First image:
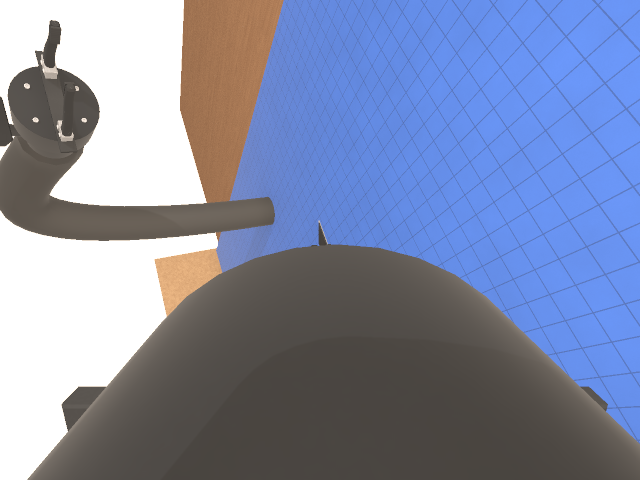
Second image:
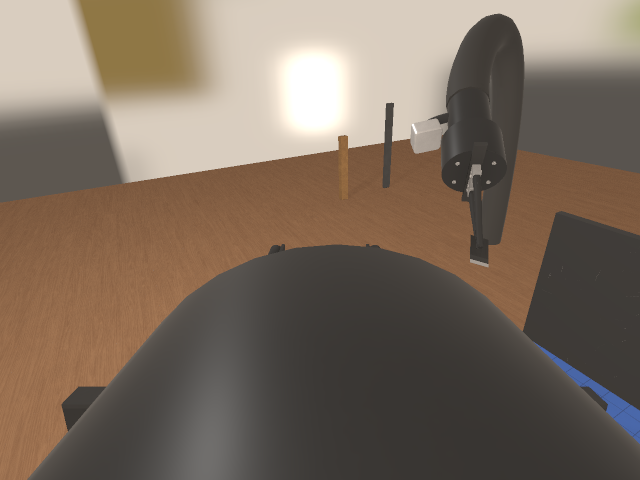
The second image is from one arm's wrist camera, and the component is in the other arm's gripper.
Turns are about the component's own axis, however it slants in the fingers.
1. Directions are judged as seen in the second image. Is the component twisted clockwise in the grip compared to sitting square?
yes
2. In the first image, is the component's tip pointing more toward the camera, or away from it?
away
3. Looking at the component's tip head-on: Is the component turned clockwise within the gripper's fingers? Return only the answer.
yes
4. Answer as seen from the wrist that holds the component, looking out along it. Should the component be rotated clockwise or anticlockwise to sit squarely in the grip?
clockwise
